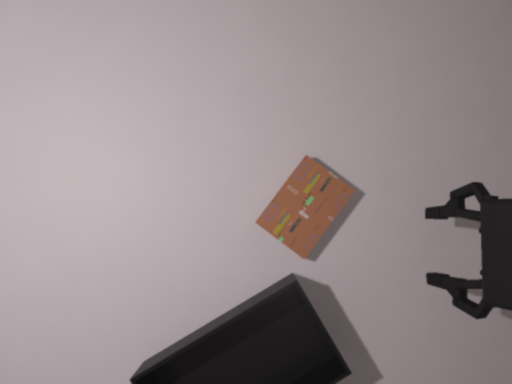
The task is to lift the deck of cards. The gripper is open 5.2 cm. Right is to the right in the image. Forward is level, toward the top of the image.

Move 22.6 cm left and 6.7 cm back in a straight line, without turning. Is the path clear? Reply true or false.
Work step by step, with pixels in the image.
Path of the gripper's tip: (430, 245) to (199, 315)
Height above the table: 4.7 cm to 4.7 cm
After 11.1 cm, a finger hits the tray at (318, 316).
Answer: false
